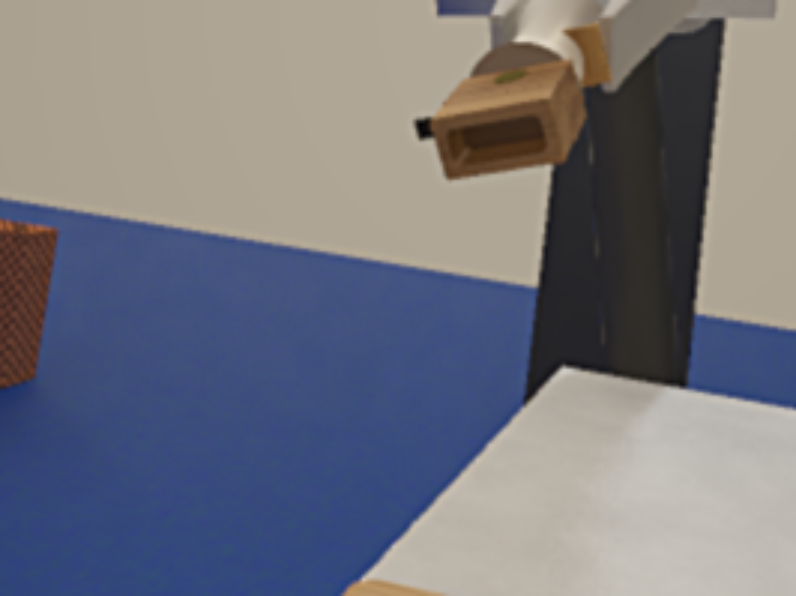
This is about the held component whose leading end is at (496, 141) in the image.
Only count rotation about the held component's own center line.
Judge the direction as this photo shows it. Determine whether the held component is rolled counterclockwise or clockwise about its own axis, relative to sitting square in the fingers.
counterclockwise
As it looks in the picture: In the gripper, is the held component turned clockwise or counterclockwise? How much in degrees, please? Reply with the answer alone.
counterclockwise, 12°
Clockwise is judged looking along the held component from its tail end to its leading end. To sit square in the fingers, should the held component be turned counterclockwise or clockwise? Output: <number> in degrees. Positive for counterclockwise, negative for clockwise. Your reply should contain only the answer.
12
